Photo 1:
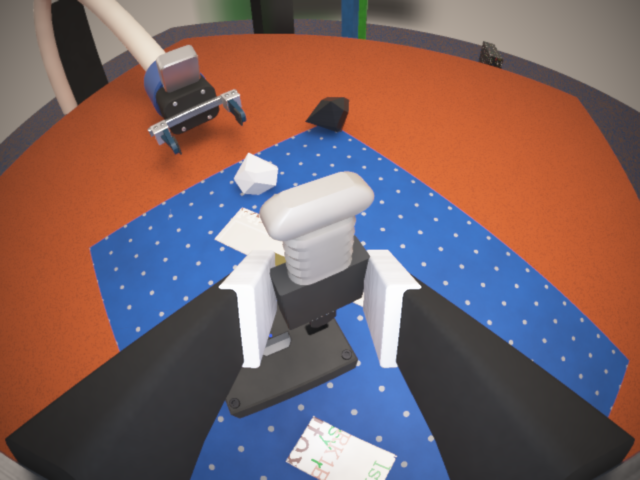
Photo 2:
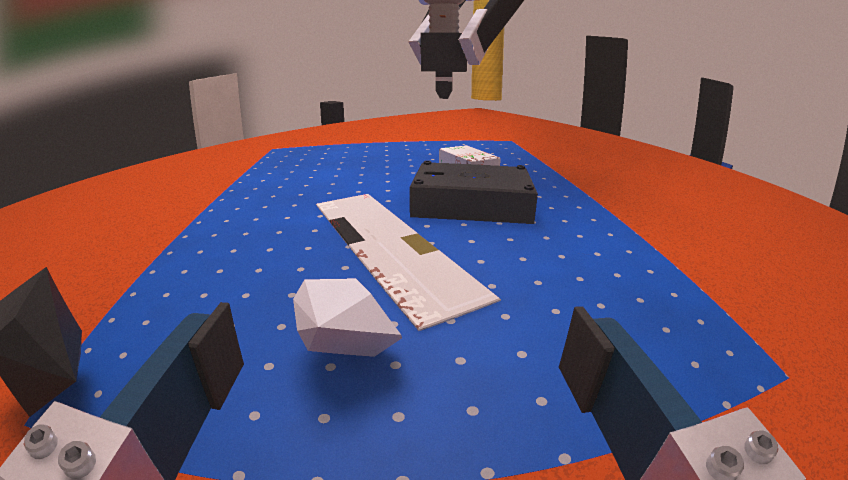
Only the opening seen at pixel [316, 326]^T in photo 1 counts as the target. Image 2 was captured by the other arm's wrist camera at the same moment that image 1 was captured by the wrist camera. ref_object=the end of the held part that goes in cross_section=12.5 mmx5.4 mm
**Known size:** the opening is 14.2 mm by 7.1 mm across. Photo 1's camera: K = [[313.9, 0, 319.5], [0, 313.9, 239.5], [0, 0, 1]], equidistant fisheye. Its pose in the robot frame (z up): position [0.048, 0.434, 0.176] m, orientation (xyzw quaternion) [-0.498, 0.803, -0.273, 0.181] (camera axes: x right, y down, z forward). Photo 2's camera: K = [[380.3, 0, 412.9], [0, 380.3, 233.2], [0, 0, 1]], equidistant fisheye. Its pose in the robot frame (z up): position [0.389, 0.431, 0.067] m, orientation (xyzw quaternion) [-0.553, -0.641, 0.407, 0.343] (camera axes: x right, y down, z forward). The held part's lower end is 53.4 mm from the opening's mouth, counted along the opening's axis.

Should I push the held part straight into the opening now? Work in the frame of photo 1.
Not yet. Move the held part 3.0 mm to the left and 20.3 mm further from the camera. Then guide it straight in.

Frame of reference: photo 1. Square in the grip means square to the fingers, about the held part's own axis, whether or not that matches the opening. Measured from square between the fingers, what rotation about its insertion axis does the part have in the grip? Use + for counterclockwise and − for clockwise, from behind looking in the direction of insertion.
26°

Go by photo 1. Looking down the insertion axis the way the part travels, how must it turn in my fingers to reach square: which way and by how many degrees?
Clockwise, 26 degrees

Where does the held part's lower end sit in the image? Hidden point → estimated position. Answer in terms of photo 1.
(321, 322)

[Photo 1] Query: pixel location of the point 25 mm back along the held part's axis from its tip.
(321, 298)

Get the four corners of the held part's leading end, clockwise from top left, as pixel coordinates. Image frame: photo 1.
(314, 323), (326, 317), (329, 322), (317, 327)

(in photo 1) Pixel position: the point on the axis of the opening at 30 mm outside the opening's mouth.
(315, 306)

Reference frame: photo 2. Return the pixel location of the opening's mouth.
(434, 173)

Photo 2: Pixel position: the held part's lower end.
(443, 98)

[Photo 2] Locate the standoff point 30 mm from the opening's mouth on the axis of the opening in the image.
(434, 133)

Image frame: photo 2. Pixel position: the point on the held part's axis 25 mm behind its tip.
(444, 65)

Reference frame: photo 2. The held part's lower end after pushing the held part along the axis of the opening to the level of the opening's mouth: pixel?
(443, 166)

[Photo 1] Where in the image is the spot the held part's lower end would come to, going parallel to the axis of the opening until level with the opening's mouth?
(323, 355)

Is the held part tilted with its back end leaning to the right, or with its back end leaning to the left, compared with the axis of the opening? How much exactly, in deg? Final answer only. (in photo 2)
0°
